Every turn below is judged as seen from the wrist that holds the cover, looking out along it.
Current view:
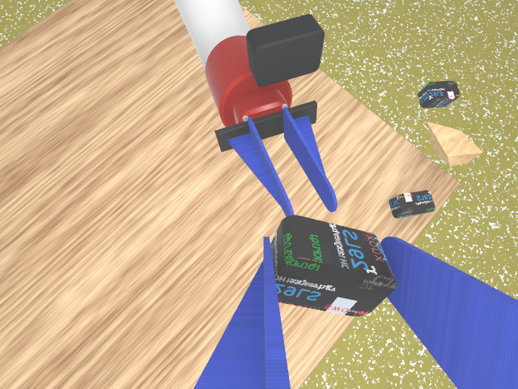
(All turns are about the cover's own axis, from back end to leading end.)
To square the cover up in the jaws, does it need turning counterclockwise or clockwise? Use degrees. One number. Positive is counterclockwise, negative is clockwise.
16
